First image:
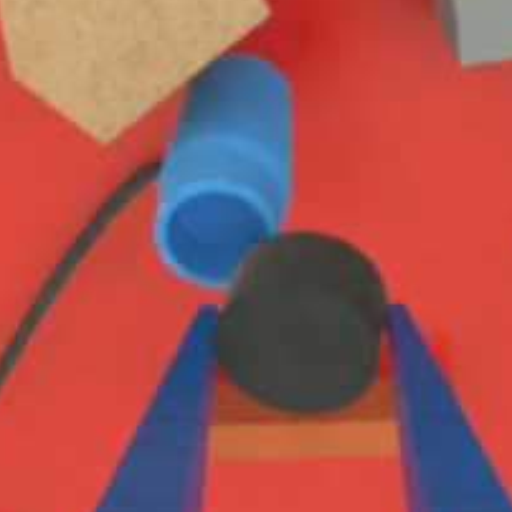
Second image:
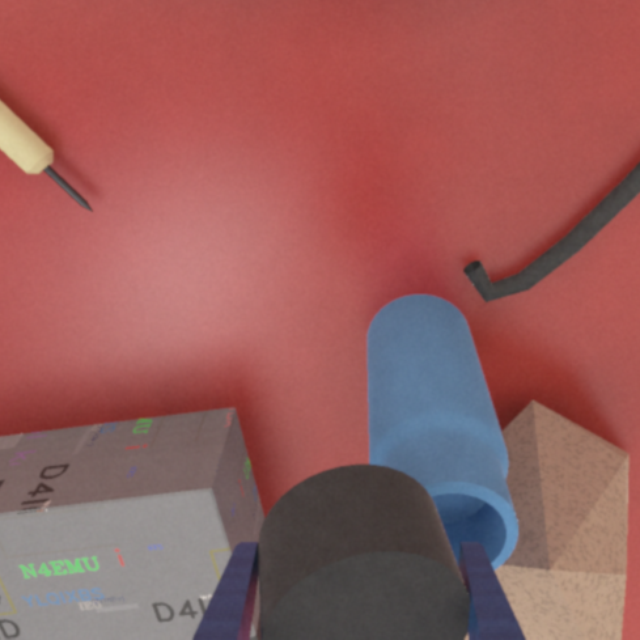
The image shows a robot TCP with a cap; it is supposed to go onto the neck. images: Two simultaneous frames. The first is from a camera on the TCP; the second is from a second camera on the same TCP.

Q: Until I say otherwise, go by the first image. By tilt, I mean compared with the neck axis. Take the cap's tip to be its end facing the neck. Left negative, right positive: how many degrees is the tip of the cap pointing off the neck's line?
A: 10°
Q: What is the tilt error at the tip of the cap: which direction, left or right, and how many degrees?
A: Right, 10°
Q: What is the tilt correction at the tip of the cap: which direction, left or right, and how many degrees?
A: Left, 10°
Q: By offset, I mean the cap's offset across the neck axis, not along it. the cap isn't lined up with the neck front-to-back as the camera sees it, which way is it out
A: back, away from the camera
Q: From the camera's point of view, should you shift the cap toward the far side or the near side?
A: The near side
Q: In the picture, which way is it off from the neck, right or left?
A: right
